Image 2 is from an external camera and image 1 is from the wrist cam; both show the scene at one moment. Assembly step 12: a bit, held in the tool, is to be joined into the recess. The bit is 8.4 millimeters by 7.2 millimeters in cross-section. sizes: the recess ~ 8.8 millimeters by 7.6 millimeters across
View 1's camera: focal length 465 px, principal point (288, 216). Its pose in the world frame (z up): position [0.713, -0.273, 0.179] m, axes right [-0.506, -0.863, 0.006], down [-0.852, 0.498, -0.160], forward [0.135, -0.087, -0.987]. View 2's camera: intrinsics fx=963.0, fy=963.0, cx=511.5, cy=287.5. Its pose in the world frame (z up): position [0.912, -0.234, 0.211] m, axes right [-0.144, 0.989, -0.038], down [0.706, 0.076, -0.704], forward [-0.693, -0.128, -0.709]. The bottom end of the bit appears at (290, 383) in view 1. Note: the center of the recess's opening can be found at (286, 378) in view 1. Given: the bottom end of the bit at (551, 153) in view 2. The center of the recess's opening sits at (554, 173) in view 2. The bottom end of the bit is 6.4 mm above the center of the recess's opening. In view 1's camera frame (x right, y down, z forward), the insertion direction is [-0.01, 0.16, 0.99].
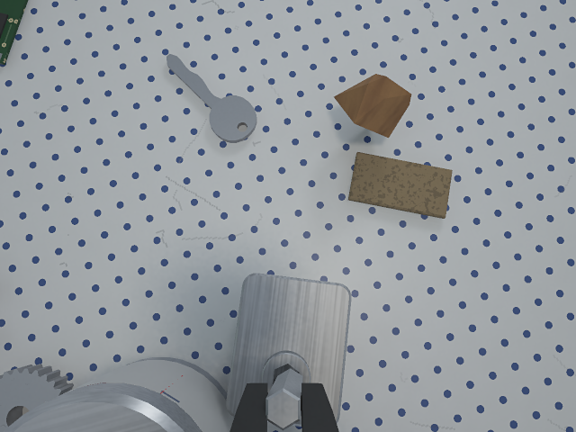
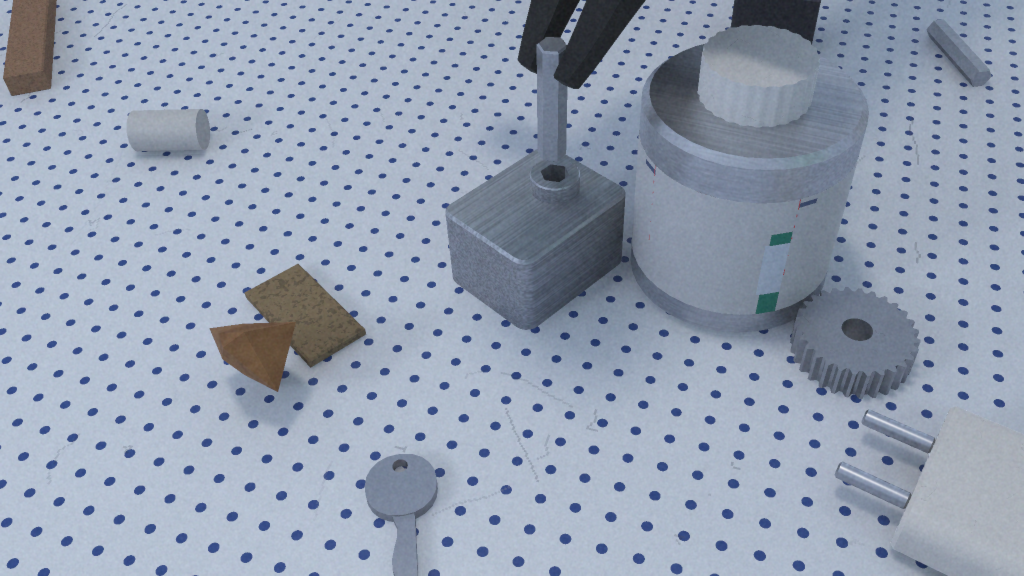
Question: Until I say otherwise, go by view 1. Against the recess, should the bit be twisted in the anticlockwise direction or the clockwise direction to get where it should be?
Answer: clockwise
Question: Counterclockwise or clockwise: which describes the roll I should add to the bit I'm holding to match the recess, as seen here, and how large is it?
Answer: Clockwise, 7°.
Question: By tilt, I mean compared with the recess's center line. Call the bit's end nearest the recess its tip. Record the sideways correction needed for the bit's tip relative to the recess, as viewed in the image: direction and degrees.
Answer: Left, 3°
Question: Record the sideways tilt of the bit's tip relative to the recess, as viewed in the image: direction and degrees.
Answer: Right, 3°
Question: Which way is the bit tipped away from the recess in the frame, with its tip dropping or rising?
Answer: dropping
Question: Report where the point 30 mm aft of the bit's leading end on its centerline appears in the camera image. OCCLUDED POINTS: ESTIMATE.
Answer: (284, 402)
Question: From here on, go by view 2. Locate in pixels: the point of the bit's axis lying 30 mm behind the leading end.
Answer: (552, 68)
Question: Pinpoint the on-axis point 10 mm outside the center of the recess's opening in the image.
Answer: (554, 145)
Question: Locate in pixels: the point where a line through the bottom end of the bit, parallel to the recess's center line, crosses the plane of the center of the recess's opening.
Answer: (552, 171)
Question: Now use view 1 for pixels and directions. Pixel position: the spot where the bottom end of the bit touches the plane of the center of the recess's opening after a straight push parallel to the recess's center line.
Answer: (290, 379)
